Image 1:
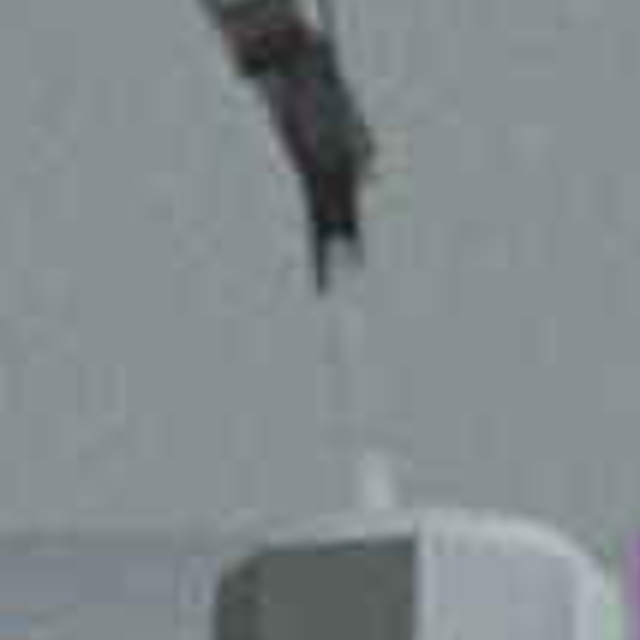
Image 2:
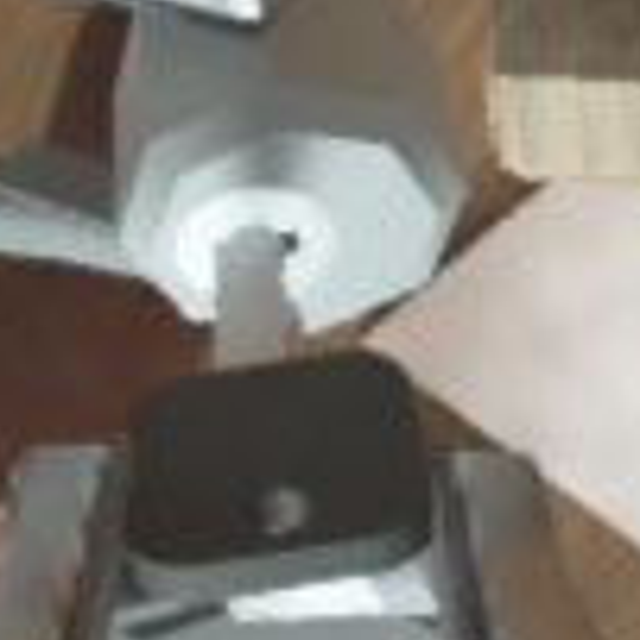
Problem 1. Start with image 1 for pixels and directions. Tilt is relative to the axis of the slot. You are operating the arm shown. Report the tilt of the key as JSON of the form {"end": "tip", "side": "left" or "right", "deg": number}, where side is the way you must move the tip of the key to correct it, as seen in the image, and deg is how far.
{"end": "tip", "side": "left", "deg": 11}
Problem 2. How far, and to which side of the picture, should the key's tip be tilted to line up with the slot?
11° to the left
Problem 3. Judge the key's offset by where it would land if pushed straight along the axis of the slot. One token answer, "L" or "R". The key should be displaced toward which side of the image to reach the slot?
R
